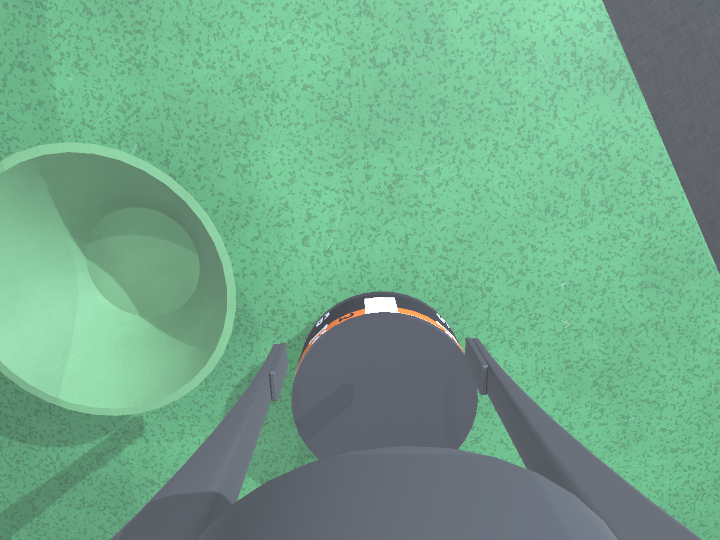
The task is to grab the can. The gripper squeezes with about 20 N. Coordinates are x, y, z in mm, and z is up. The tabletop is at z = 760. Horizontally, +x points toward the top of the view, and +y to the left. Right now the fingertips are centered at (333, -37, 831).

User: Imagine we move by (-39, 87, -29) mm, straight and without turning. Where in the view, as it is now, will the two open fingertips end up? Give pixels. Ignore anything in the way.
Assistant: (102, 408) and (246, 404)

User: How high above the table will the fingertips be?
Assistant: 42 mm

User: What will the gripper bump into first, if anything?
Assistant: The bowl
